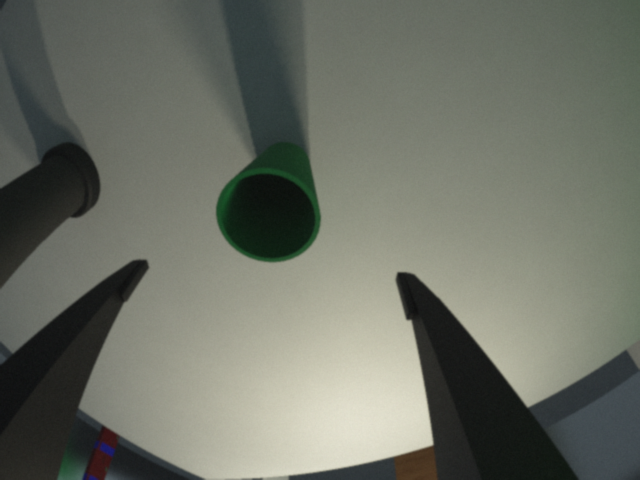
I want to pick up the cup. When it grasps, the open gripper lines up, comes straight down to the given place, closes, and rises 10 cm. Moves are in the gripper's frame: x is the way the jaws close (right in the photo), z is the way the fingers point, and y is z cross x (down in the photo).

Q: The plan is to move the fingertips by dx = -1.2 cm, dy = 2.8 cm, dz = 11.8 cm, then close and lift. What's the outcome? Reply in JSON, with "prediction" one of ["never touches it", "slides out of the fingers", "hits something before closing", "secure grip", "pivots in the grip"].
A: {"prediction": "secure grip"}

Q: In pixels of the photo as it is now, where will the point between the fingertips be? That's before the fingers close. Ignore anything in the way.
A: [276, 202]

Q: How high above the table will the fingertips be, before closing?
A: 7.6 cm

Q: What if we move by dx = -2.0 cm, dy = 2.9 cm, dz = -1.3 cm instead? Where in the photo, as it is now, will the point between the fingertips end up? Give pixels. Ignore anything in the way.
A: [216, 343]

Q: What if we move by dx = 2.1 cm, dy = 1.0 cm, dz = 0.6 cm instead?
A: [322, 283]

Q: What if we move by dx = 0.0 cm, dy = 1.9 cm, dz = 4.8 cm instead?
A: [281, 243]

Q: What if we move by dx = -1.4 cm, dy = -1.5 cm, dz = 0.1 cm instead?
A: [223, 232]

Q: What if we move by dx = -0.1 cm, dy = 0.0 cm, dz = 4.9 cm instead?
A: [278, 210]

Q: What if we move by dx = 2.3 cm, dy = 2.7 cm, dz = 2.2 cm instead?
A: [323, 289]

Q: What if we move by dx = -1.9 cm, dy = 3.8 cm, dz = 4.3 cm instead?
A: [247, 275]

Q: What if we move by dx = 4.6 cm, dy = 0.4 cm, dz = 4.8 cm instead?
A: [372, 222]
